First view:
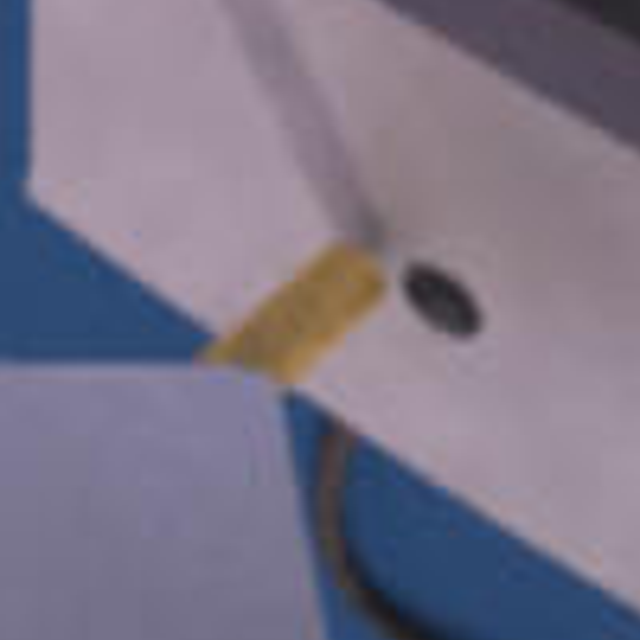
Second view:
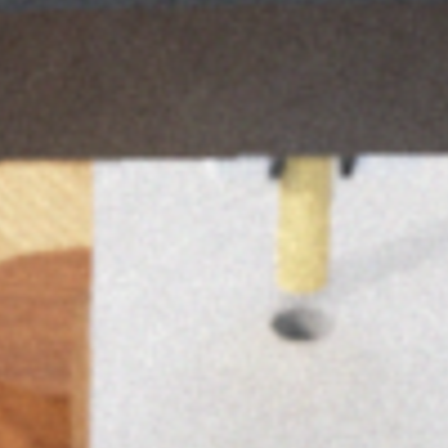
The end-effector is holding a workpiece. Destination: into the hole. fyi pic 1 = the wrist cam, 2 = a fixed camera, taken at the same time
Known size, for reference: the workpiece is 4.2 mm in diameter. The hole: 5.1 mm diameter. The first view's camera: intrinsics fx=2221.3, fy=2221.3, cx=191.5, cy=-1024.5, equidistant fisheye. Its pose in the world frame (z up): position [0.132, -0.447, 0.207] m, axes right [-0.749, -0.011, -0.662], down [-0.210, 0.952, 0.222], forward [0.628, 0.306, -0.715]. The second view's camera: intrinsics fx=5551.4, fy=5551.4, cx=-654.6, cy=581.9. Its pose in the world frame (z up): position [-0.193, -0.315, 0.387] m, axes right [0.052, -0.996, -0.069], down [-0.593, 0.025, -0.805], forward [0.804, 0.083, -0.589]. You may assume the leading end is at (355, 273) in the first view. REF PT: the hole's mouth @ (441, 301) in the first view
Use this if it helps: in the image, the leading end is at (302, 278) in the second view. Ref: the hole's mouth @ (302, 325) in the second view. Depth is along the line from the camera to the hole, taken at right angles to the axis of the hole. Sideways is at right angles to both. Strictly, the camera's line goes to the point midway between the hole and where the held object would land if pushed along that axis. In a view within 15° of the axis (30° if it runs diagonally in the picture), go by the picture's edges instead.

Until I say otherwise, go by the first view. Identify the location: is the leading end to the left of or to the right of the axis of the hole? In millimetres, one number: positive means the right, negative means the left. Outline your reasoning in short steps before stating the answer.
Leading end at (355, 273), hole at (441, 301)
Gap along the axis ≈ 1.4 mm
Pushed straight in, it lands at (372, 257)
Its miss has a component of 78.9 px to the left
Scale that way ≈ 18.97 px/mm
Offset = 78.9 / 18.97 = 4.2 mm
Answer: -4.2

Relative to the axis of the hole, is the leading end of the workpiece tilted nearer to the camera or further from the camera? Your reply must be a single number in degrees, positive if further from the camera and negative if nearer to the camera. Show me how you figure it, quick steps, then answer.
Leading end at (355, 273)
10 mm back along its center line: (226, 388)
If it were straight, that would be at (226, 388)
The difference has a component of 0.0 px further from the camera
At about 9.12 px/mm, that's 0.0 / 9.12 = 0.0 mm
Its tail end leans asin(0.0 / 10) = 0° that way
Answer: 0
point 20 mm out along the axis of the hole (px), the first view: (176, 544)
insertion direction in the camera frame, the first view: [0.66, -0.22, 0.72]
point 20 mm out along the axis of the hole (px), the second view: (311, 105)
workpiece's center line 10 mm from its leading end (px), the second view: (306, 170)
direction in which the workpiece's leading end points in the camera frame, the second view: [0.07, 0.80, 0.59]
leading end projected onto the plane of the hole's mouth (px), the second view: (301, 293)

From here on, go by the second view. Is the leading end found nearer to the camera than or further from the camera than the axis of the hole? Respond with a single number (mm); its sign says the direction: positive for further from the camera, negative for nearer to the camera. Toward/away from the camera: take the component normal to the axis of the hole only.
4.4
